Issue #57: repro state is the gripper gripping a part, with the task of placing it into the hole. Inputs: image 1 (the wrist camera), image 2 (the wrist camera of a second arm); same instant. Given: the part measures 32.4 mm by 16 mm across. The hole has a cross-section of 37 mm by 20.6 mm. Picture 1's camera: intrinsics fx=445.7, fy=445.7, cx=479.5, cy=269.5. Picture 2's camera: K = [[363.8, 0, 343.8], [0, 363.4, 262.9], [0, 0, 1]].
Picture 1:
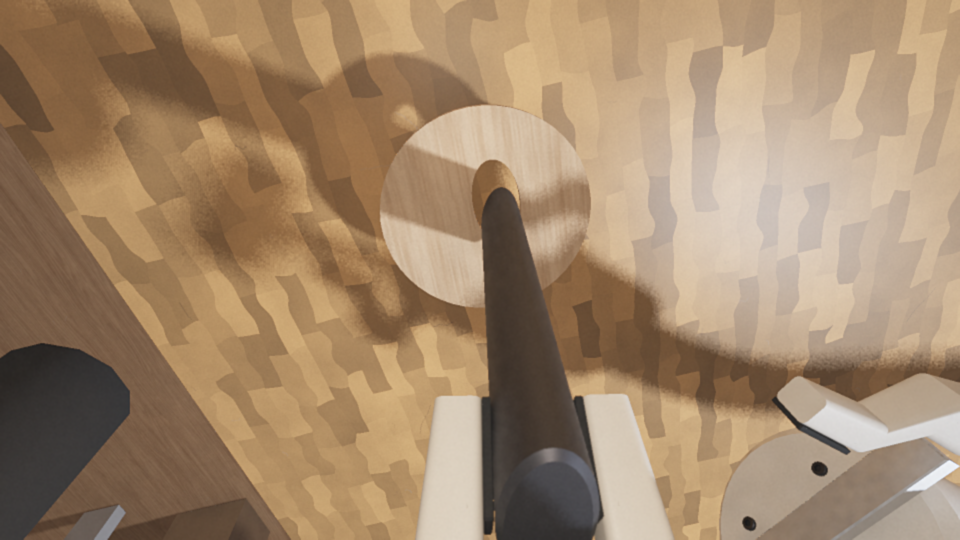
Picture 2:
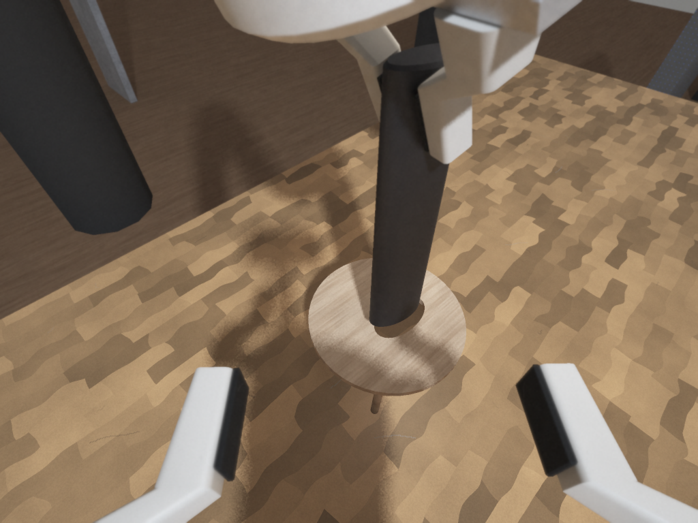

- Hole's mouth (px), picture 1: (496, 202)
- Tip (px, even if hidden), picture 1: (500, 224)
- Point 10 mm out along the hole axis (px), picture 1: (499, 209)
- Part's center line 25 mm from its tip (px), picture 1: (504, 249)
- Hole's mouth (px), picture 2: (399, 316)
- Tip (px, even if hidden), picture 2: (394, 311)
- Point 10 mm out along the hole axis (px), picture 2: (402, 306)
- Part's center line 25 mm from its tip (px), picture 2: (398, 282)
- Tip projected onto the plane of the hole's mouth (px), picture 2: (392, 321)
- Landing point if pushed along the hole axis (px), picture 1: (497, 215)

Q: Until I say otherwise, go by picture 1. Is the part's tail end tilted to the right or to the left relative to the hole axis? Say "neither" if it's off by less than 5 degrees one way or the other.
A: neither

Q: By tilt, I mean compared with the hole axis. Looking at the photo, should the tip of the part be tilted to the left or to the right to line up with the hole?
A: To the left.

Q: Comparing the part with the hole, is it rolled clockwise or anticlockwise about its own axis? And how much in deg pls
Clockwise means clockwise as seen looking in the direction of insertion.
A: Clockwise, 9.3 degrees

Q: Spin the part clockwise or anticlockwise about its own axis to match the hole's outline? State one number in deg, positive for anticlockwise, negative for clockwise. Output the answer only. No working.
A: 9.3

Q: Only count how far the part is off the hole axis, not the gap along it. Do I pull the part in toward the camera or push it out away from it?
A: Pull it in toward the camera, 6.1 mm.

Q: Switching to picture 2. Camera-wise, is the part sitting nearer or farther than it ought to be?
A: nearer

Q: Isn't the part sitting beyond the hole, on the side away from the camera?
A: No

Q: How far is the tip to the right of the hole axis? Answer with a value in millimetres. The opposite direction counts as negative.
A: -3.6

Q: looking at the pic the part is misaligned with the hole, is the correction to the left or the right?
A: to the right
